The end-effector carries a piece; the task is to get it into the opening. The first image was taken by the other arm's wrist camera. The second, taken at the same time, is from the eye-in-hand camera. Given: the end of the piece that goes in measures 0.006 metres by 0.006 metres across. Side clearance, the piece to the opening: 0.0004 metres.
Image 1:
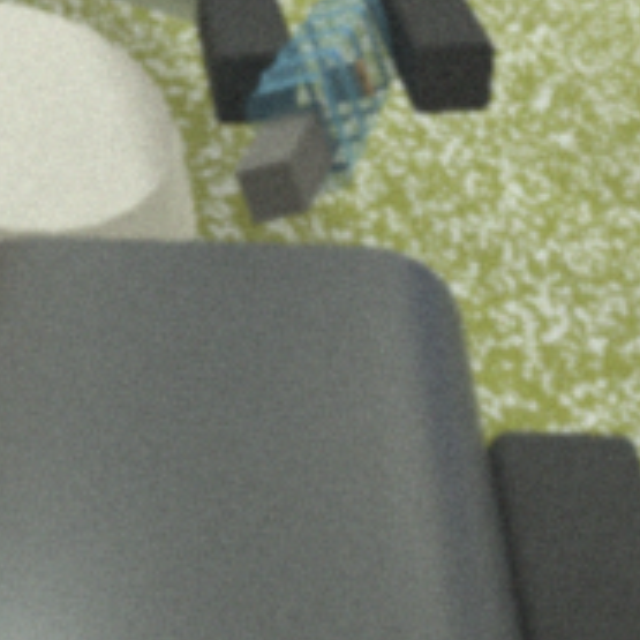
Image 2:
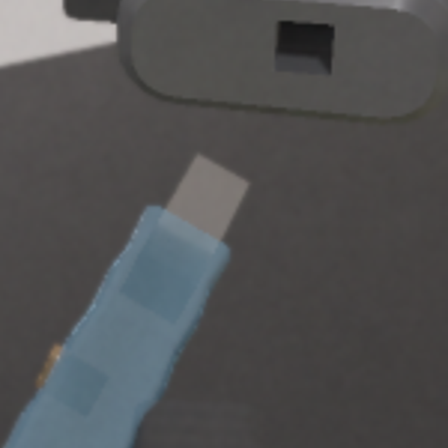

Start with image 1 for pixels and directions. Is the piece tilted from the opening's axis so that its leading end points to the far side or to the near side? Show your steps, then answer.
Leading end at [270, 192]
50 mm back along its center line: [355, 38]
If it were straight, that would be at [279, 1]
The difference has a component of 25.9 px to the far side
At about 7.07 px/mm, that's 25.9 / 7.07 = 3.7 mm
Its tail end leans asin(3.7 / 50) = 4° that way, so its leading end points to the near side
Final answer: Near side
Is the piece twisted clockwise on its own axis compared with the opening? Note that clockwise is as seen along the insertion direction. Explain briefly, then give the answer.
Across its leading end, its midline runs from [260, 164] to [280, 219]
Matched to the opening, that would run from [271, 163] to [270, 220]
So it's rolled about 21° clockwise
Final answer: Yes
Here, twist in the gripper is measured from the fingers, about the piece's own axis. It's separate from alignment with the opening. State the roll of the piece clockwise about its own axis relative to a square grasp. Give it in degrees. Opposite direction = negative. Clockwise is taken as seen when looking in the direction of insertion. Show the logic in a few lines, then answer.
Across its leading end, its midline runs from [260, 164] to [280, 219]
Square in the fingers, that would run from [270, 163] to [270, 220]
So it's rolled about 19° clockwise
Final answer: 19
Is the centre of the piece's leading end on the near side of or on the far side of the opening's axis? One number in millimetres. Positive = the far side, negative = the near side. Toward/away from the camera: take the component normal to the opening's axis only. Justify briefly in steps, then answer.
Image 1: leading end at [270, 192], opening at [168, 317]
Image 2: leading end at [213, 186], opening at [304, 48]
Let g be the gap along the axis, d the offset away from image 1's camera, and s the offset to the right in image 1
s ≈ 7.9 mm
In image 1 it looks 13.1 mm out along the axis: 0.57 g - 0.82 d + 0.05 s = 13.1
In image 2 it looks 15.2 mm out along the axis: 0.44 g + 0.89 d + 0.1 s = 15.2
Solving: g = 26.6 mm, d = 3.0 mm
Final answer: 3.0
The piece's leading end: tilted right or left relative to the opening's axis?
Left
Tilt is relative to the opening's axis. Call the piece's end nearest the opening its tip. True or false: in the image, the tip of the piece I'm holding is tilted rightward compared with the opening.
False
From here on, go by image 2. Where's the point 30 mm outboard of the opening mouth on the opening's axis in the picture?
[289, 182]
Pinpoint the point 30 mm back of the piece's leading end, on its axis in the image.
[99, 395]
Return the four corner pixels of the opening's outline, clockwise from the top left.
[277, 20], [335, 25], [330, 76], [273, 70]
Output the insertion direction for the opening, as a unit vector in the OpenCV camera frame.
[0.20, -0.38, 0.90]
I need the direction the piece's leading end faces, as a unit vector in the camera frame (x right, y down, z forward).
[0.40, -0.44, 0.81]
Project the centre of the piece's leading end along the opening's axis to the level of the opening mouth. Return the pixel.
[238, 68]
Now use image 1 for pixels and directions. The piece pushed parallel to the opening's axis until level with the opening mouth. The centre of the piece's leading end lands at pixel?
[263, 358]
